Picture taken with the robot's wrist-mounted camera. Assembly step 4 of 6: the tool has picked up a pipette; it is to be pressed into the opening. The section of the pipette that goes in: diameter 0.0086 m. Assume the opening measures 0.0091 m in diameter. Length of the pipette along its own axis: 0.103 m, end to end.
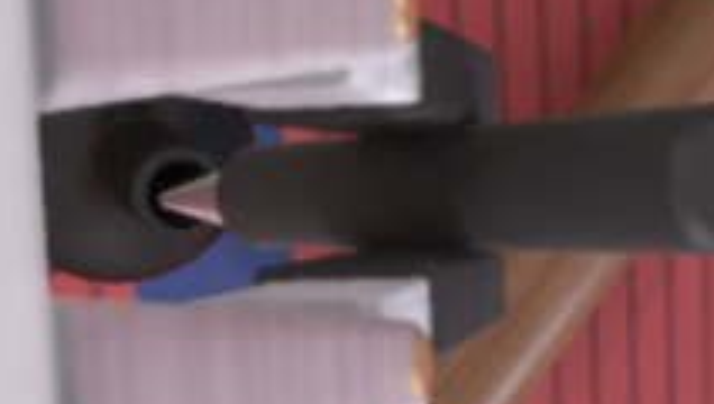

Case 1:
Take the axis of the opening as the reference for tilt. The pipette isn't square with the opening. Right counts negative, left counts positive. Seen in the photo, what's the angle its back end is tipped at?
-12°

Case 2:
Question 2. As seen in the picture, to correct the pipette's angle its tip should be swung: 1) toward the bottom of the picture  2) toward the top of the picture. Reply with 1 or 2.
2

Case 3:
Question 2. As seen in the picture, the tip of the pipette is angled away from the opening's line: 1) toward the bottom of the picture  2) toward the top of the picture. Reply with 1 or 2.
1

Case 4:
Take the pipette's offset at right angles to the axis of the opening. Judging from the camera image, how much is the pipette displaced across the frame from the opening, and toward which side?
3 mm toward the left

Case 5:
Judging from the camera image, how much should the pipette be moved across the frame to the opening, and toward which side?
3 mm toward the right
